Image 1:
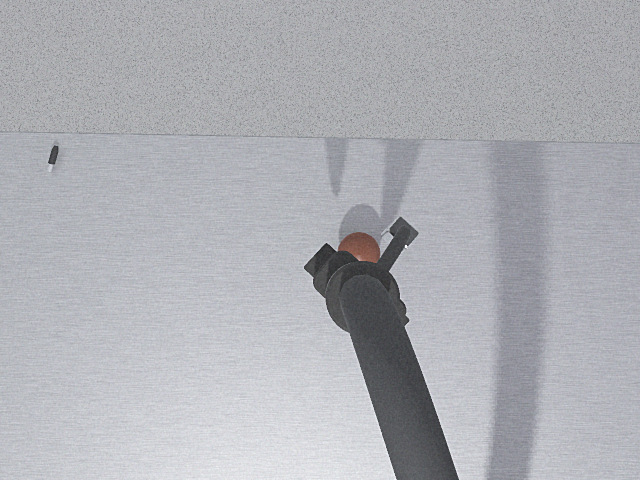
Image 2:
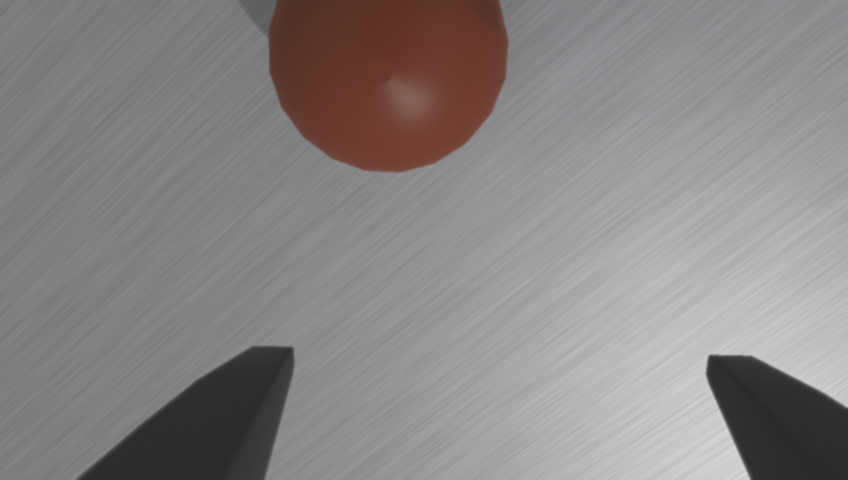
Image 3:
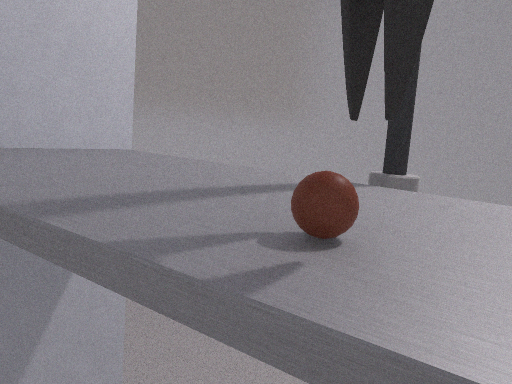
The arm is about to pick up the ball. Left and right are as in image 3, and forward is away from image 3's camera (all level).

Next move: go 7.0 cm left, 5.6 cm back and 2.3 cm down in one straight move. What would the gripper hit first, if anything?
Nothing
